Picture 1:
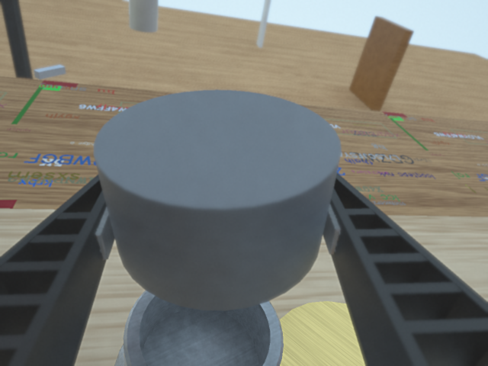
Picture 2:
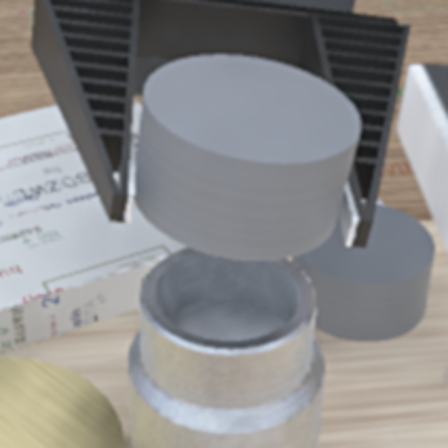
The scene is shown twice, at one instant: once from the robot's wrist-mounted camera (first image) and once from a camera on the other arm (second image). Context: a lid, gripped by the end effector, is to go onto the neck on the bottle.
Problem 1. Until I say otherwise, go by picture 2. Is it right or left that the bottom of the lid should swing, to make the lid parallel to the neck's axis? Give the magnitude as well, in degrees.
Right, 7.9°
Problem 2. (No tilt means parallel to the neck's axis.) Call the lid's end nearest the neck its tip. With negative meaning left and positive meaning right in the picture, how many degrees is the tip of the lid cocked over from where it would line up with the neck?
-7.9°
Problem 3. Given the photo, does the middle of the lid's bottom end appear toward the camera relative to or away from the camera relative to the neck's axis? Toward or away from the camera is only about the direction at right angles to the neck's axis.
Toward
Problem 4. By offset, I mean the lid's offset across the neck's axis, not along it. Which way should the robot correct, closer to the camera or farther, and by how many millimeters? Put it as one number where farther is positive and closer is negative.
+7 mm
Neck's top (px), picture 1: [206, 327]
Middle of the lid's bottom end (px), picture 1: [220, 224]
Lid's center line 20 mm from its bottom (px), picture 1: [220, 153]
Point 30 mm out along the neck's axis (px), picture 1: [221, 253]
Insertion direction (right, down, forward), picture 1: [-0.17, 0.80, 0.57]
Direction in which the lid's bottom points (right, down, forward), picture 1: [-0.03, 0.81, 0.58]
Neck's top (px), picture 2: [227, 291]
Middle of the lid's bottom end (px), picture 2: [233, 197]
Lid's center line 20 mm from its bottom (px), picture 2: [248, 123]
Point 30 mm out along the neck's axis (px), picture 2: [230, 192]
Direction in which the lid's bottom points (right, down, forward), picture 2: [-0.13, 0.86, 0.50]
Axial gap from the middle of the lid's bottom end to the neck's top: 33 mm
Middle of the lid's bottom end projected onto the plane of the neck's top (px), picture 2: [230, 308]
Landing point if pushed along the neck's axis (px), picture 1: [206, 306]
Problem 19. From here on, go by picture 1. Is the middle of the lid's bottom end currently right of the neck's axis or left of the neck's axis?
Left
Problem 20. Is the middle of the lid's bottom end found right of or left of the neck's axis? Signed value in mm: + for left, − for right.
1
